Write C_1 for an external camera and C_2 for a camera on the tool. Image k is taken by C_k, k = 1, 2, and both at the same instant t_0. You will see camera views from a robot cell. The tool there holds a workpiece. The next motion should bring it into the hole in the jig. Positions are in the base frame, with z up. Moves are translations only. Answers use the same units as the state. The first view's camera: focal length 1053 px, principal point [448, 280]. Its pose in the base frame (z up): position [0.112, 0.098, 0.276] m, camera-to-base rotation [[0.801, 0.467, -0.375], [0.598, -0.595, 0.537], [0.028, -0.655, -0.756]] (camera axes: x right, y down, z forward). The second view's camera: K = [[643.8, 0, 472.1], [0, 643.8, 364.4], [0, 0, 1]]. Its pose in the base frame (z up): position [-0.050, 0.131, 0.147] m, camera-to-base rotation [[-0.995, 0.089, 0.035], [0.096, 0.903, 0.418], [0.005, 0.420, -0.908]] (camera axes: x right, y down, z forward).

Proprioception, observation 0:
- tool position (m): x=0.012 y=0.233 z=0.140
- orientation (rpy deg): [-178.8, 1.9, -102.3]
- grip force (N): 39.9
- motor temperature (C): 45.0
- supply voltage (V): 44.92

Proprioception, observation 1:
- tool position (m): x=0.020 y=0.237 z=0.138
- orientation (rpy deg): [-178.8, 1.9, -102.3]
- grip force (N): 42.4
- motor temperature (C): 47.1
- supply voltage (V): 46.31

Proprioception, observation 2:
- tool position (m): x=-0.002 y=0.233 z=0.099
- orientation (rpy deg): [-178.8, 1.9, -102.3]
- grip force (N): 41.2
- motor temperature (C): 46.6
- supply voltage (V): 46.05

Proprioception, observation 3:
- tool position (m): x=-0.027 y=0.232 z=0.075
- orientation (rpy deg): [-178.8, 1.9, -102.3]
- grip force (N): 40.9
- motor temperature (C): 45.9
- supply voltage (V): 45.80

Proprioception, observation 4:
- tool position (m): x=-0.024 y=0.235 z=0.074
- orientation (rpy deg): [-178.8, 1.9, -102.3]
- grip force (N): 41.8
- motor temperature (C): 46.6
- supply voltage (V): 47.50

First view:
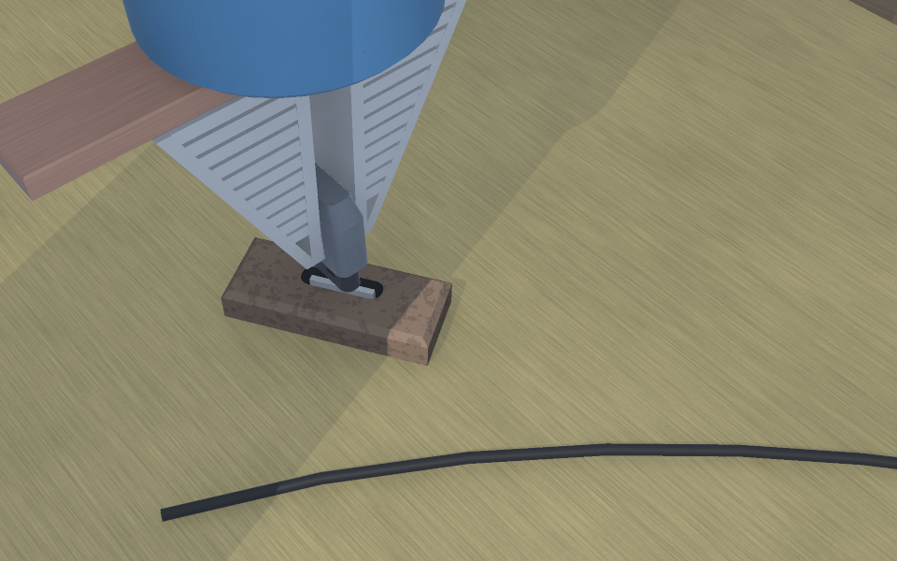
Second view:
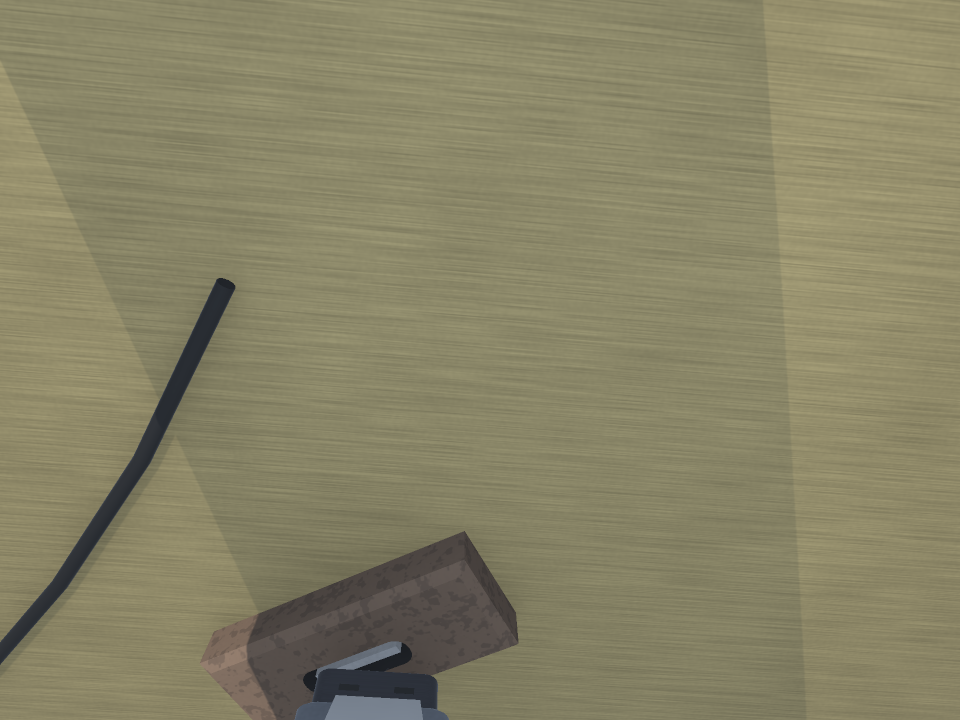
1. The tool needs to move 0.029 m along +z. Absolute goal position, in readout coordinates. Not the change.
x=-0.024 y=0.235 z=0.103

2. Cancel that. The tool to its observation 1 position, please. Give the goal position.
x=0.020 y=0.237 z=0.138
